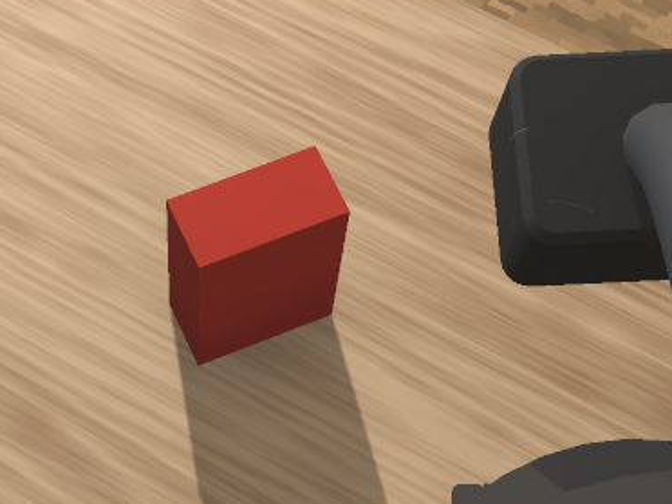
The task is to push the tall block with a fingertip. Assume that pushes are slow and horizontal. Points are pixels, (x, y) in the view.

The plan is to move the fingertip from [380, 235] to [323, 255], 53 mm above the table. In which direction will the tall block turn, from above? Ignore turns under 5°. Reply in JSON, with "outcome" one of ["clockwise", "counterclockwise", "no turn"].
{"outcome": "clockwise"}
